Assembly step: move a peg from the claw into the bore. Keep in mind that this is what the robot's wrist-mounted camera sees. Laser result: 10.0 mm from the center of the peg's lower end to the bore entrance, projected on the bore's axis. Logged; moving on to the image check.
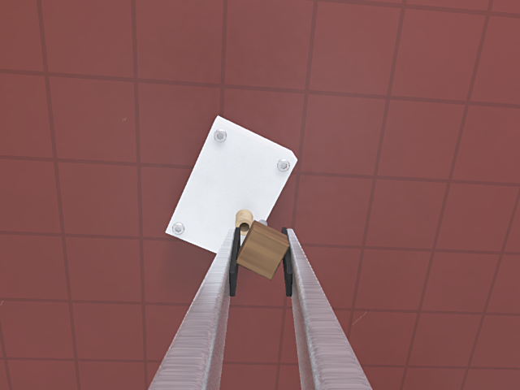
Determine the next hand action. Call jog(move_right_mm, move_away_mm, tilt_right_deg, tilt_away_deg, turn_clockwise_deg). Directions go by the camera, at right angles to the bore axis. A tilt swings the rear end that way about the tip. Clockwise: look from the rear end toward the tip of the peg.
jog(-8.7, 5.0, 2, 11, 0)
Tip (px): (262, 224)
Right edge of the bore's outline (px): (249, 226)
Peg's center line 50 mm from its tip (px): (262, 254)
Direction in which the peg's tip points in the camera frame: [0.00, -0.12, 0.99]
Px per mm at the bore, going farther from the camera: 1.8
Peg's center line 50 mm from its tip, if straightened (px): (269, 279)
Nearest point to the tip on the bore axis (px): (244, 235)
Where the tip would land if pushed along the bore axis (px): (261, 216)
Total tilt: 11°
